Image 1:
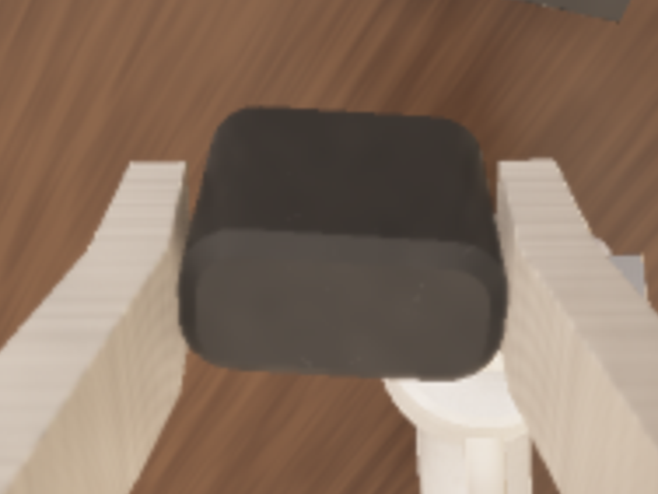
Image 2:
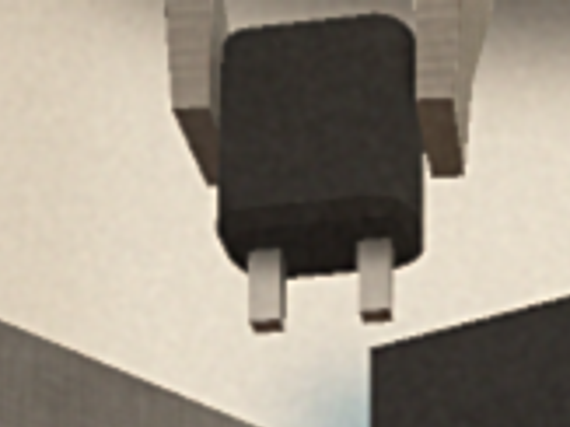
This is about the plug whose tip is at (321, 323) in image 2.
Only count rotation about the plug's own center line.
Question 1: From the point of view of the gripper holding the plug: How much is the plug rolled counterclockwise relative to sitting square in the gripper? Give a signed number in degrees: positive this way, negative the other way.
-4
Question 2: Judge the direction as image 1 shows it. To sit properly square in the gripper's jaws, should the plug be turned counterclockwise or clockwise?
Counterclockwise
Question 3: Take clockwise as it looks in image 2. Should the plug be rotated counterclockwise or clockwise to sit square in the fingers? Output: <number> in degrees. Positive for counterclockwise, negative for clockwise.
-4
